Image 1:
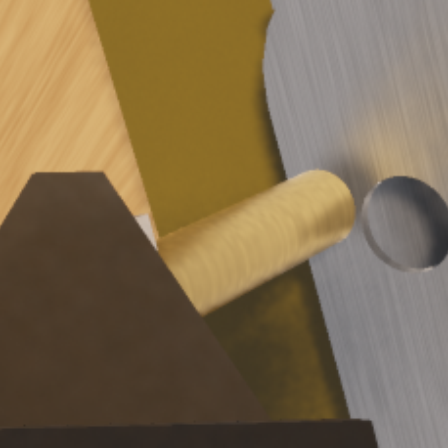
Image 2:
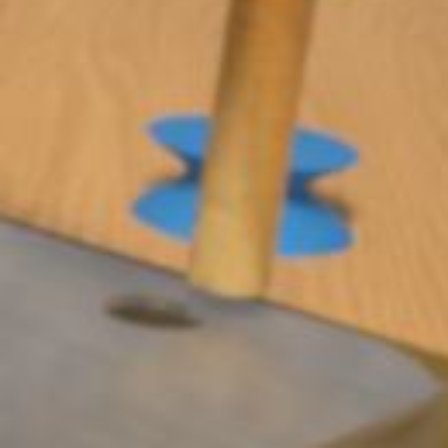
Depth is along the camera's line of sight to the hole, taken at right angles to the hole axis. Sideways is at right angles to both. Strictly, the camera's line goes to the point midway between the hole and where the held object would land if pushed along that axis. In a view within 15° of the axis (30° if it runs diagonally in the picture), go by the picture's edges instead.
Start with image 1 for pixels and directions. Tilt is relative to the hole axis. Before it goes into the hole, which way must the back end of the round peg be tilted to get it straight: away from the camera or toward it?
The back end must be tilted 2° away from the camera.

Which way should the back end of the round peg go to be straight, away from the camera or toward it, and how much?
Away from the camera, 2 degrees.

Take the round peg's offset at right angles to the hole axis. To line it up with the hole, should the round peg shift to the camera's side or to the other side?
the camera's side

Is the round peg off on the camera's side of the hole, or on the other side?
the other side

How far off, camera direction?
7.2 mm too far from the camera.

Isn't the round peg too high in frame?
Yes
